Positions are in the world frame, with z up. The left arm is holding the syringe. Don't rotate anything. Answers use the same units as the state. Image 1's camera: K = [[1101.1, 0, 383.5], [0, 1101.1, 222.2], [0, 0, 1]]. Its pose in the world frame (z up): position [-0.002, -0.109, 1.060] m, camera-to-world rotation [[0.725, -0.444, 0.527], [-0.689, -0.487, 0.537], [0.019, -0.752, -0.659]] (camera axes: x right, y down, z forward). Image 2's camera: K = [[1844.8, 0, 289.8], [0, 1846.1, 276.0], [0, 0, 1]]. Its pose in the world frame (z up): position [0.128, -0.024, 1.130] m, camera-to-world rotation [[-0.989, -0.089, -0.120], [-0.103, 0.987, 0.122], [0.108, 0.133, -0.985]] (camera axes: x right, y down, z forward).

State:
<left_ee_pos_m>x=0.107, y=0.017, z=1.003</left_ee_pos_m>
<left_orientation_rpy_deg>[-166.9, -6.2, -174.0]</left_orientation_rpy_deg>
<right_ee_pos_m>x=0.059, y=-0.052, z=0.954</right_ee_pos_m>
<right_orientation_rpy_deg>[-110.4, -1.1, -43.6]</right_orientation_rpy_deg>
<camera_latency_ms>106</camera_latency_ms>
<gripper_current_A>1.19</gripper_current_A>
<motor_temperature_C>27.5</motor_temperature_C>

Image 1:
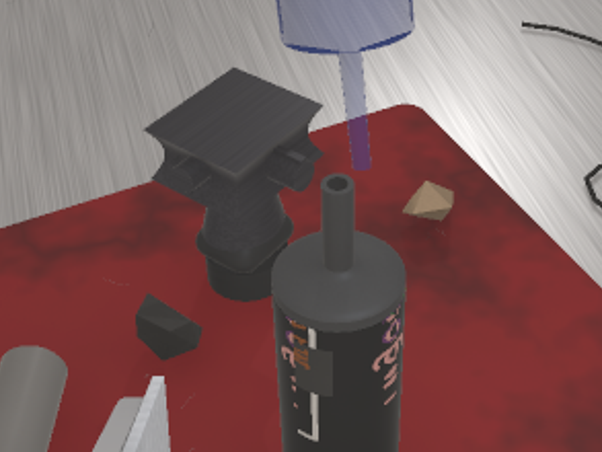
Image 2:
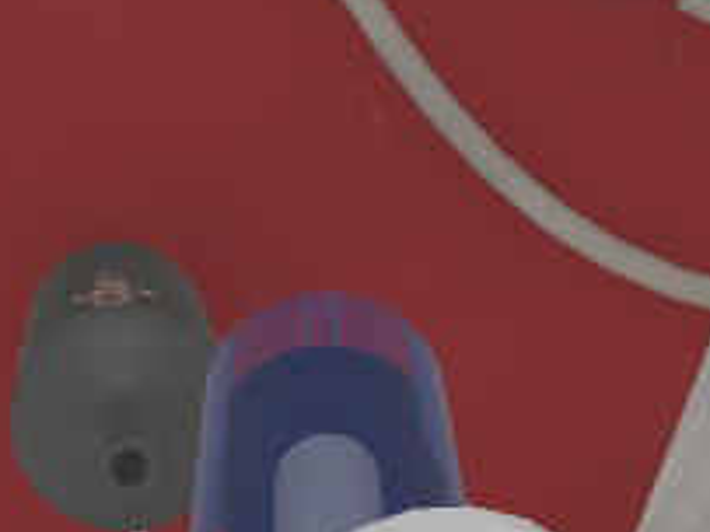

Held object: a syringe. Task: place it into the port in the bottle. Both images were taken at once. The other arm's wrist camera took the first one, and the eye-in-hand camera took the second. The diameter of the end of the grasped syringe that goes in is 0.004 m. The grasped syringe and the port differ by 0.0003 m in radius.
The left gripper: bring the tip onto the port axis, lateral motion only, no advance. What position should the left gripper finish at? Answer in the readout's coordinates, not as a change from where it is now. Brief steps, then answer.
Now at x=0.107, y=0.017, z=1.003
Move by x=0.017, y=0.026, z=0.000
x: 0.107 + 0.017 = 0.124
y: 0.017 + 0.026 = 0.043
z: 1.003 + 0.000 = 1.003
So: x=0.124, y=0.043, z=1.003

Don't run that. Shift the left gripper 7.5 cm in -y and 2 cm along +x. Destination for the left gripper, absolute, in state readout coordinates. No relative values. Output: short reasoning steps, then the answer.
Now at x=0.107, y=0.017, z=1.003
Move by x=0.020, y=-0.075, z=0.000
x: 0.107 + 0.020 = 0.127
y: 0.017 - 0.075 = -0.058
z: 1.003 + 0.000 = 1.003
So: x=0.127, y=-0.058, z=1.003
